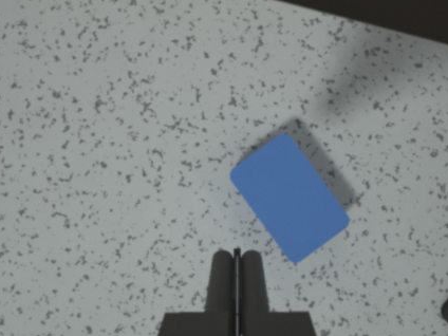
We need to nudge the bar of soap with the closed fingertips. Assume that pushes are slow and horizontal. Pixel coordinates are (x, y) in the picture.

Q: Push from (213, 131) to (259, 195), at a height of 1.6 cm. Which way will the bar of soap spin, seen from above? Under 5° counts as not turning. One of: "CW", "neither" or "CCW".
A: CCW
